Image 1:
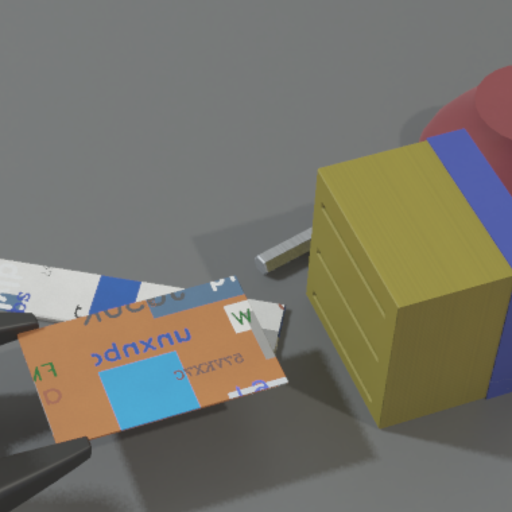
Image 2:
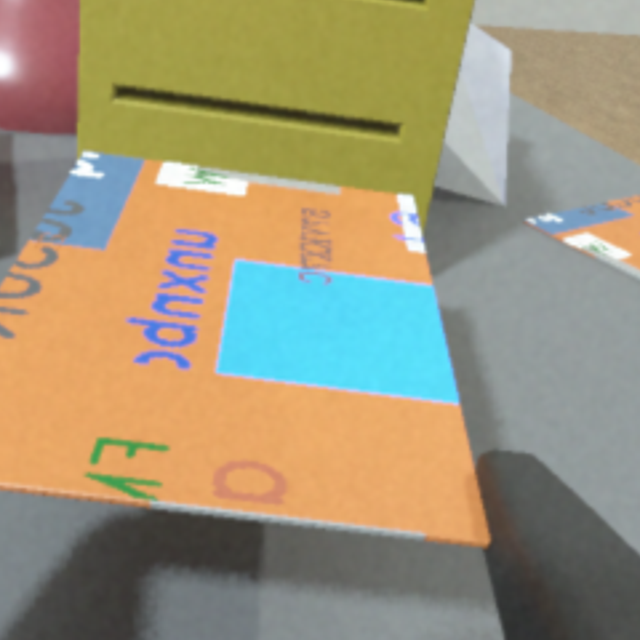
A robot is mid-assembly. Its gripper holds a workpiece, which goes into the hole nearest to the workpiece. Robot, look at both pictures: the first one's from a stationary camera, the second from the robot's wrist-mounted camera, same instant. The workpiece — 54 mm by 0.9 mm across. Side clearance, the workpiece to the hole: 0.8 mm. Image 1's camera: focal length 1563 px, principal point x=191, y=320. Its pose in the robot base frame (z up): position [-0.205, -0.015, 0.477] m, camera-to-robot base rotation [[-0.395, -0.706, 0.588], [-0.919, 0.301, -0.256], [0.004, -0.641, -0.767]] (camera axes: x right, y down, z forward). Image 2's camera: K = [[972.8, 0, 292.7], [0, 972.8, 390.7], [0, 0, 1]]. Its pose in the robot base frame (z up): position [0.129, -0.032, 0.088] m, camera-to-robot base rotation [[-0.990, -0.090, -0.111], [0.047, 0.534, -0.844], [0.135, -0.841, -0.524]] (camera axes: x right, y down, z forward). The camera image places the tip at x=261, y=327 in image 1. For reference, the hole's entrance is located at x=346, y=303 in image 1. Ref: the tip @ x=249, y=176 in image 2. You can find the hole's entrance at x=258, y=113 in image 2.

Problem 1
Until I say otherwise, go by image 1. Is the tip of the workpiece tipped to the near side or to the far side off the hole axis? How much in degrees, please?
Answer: 1° to the near side
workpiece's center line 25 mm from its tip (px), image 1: x=197, y=345
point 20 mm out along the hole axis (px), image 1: x=297, y=316
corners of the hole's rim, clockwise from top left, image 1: x=317, y=249, x=377, y=355, x=376, y=360, x=317, y=253
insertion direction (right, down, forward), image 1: [0.94, -0.26, 0.22]
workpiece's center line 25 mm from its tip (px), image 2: x=239, y=237
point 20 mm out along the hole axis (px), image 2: x=254, y=145
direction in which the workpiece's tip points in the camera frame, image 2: [0.02, -0.53, 0.85]
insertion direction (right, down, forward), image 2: [0.01, -0.53, 0.85]
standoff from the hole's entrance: 34.2 mm
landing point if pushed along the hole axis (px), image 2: x=258, y=116
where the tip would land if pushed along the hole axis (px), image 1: x=346, y=304
